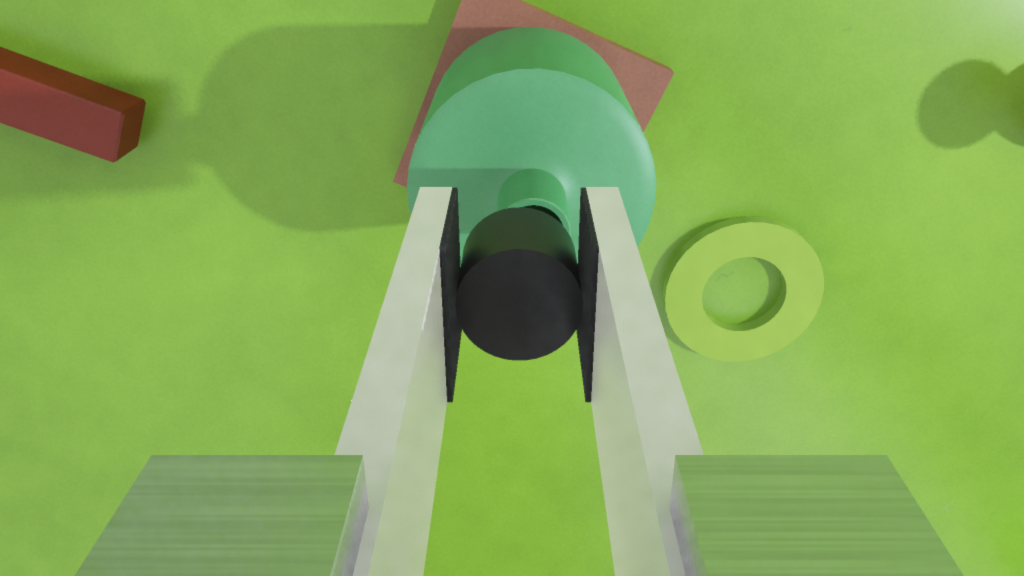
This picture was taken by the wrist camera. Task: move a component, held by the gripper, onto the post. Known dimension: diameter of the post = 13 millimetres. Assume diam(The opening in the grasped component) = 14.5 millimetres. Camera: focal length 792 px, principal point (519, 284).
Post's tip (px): (533, 234)
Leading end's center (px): (519, 259)
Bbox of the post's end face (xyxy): [495, 198, 571, 268]
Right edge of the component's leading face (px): (575, 258)
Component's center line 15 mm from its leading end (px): (519, 304)
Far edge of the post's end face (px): (533, 268)
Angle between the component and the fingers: 0°
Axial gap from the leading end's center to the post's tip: 9.9 mm
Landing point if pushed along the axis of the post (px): (519, 234)
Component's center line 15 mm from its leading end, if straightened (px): (519, 304)
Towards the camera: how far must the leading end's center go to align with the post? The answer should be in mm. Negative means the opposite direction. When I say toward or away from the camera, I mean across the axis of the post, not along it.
0.0
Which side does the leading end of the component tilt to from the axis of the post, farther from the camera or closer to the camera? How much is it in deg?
0°
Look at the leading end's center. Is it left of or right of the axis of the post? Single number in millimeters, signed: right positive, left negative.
-2.4
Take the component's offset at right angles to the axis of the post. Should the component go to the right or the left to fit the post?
It should go to the right.
